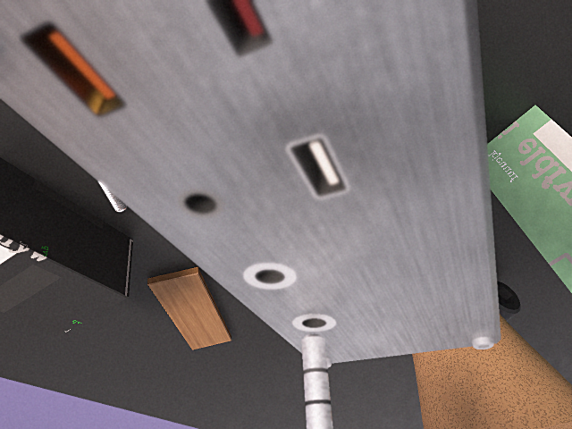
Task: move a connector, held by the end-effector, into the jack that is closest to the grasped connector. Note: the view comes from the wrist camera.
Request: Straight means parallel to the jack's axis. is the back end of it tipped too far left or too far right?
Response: right
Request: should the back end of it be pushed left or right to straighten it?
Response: left
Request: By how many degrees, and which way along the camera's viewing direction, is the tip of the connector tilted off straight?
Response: 4.0° toward the camera
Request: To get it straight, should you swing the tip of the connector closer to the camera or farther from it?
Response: farther
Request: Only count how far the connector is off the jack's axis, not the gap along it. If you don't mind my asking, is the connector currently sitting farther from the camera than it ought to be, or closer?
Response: farther
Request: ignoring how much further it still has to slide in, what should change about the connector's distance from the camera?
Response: make it closer
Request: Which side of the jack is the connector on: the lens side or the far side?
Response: the far side
